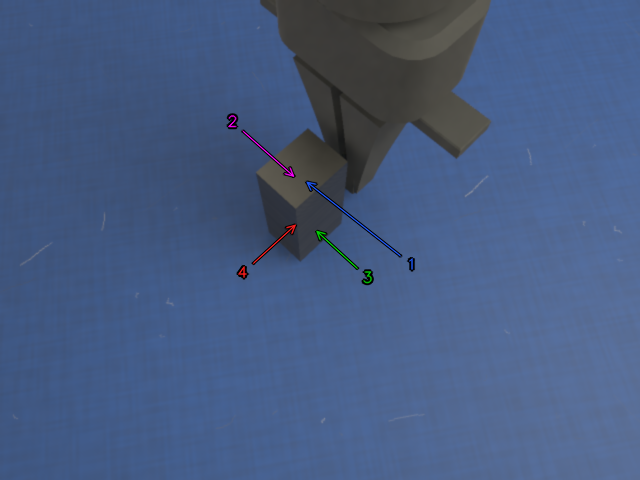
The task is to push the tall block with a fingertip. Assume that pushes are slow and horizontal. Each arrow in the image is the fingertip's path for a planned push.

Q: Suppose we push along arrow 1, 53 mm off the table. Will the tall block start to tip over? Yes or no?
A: Yes
